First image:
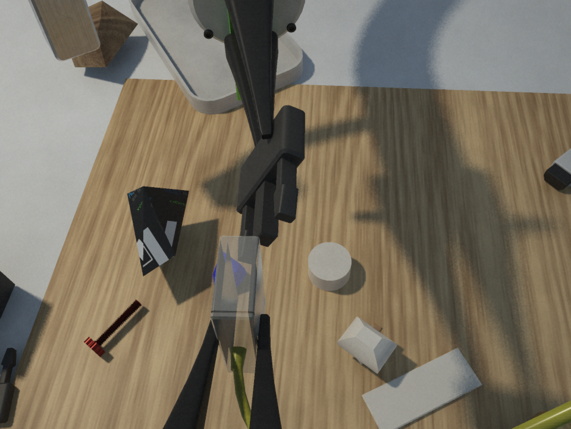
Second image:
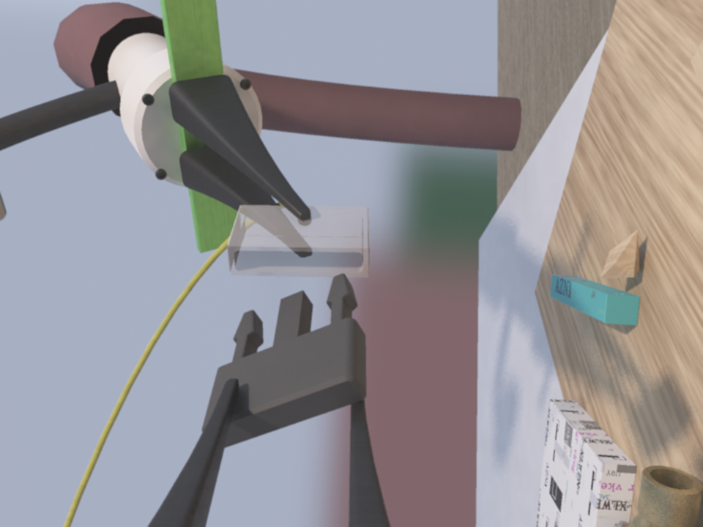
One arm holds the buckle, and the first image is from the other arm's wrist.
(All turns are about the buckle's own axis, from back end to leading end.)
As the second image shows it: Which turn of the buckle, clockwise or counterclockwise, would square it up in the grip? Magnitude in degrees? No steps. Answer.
clockwise, 27.2°
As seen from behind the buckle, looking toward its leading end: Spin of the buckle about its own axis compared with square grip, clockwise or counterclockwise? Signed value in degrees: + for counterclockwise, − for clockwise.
27.2
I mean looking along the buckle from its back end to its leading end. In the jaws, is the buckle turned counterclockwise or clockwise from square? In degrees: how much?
counterclockwise, 27.2°
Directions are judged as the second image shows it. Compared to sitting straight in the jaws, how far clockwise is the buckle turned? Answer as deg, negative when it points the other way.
-27.2
